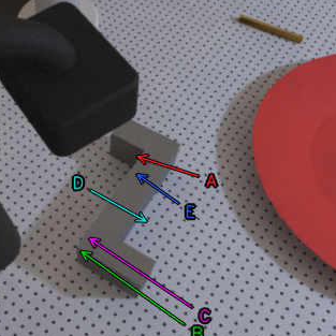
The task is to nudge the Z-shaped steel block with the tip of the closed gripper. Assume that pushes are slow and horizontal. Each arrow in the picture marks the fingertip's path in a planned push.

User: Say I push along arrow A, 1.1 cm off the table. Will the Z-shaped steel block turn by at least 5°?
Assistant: Yes.
